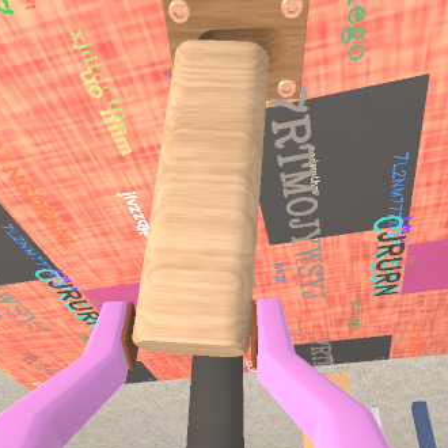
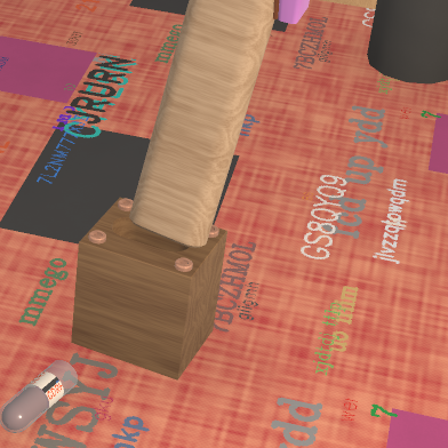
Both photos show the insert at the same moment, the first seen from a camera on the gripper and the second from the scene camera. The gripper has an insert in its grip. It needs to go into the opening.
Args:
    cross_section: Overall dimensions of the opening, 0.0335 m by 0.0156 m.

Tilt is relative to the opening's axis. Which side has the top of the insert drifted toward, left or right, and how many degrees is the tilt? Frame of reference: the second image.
Right, 9°

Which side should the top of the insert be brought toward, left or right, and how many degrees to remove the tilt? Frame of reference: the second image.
Left, 9°

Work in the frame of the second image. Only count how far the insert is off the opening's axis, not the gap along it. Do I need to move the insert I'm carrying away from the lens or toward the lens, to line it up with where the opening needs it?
I need to move it away from the lens.

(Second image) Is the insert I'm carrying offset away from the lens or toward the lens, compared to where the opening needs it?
It's offset toward the lens.

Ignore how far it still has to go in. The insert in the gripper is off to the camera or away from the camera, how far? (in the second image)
To the camera, 2.6 mm.

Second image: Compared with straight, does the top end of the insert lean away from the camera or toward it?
away

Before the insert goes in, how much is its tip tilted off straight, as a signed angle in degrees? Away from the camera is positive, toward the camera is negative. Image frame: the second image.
-11°

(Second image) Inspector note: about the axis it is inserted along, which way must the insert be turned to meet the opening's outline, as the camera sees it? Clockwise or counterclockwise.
counterclockwise

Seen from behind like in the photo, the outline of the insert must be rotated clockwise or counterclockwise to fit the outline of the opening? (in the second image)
counterclockwise

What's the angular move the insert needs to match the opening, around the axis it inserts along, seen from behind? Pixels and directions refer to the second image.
2 degrees counterclockwise

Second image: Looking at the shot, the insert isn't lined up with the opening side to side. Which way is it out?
Right

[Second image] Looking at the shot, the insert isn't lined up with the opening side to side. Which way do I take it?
Left
